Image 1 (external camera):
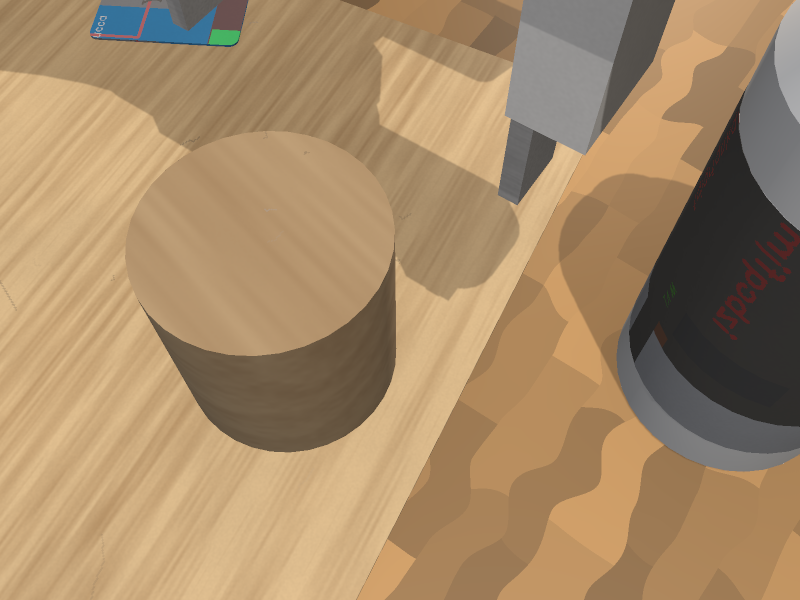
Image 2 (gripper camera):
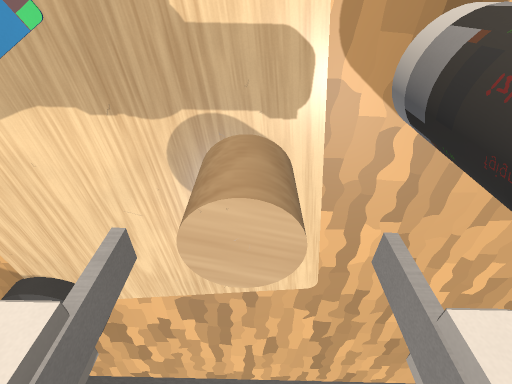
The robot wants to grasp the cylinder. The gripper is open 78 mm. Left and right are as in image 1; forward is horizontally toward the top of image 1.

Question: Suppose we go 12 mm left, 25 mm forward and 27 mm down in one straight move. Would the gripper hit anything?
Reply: No
